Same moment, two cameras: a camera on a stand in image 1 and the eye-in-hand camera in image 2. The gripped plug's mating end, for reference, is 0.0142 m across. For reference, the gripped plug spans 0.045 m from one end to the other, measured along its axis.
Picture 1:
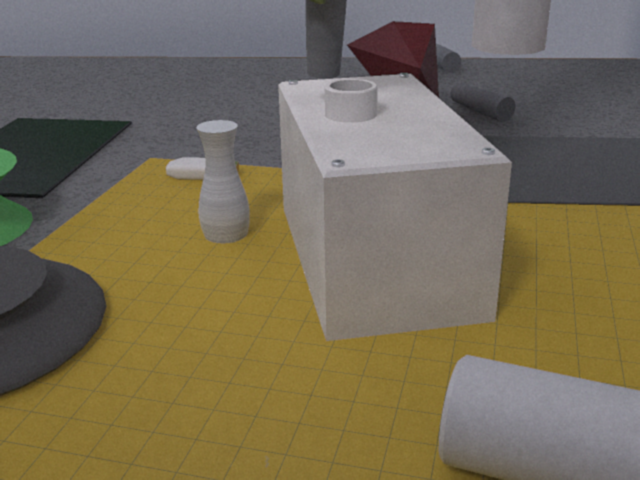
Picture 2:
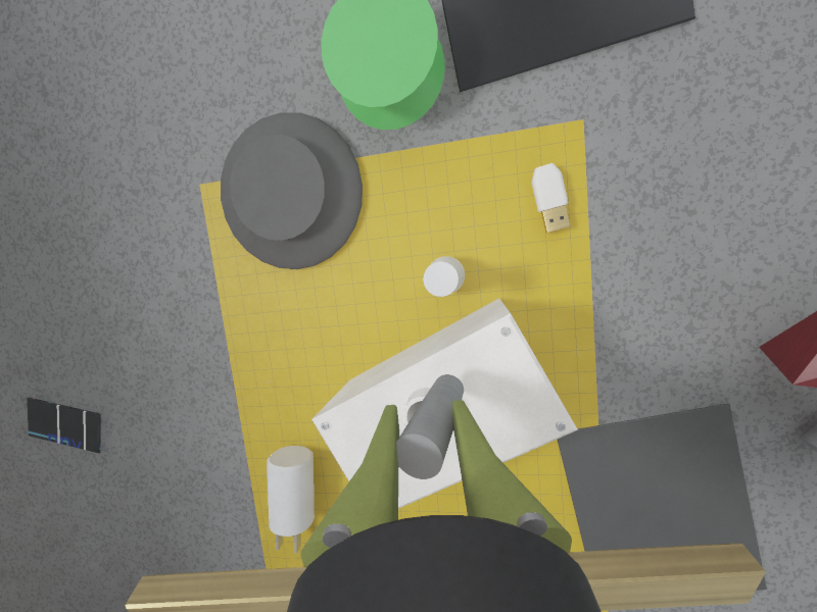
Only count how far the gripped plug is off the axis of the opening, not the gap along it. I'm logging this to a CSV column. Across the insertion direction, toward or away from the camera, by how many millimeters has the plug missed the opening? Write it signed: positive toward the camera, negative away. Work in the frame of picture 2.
16

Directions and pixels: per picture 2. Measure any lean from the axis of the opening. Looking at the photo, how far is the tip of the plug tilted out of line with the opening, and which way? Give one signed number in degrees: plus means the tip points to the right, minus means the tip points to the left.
7°

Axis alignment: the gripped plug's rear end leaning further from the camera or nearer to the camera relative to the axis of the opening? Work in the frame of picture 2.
further

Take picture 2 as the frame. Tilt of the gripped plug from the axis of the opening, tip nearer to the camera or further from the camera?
nearer
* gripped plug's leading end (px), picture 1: (323, 72)
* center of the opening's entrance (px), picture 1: (351, 85)
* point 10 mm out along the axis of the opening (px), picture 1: (351, 56)
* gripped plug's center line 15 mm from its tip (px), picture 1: (324, 32)
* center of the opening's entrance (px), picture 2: (424, 417)
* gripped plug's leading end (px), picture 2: (448, 388)
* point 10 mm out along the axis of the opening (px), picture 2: (421, 429)
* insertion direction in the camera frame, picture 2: [0.17, -0.13, 0.98]
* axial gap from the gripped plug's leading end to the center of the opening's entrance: 1 mm
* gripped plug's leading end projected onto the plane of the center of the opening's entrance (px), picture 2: (449, 387)
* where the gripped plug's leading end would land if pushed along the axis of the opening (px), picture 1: (323, 75)

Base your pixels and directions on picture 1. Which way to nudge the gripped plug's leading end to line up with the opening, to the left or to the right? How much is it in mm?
10 mm right

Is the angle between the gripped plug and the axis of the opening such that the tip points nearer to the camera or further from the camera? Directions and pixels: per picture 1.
further

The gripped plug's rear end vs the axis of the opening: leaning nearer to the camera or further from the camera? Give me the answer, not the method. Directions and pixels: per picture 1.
nearer
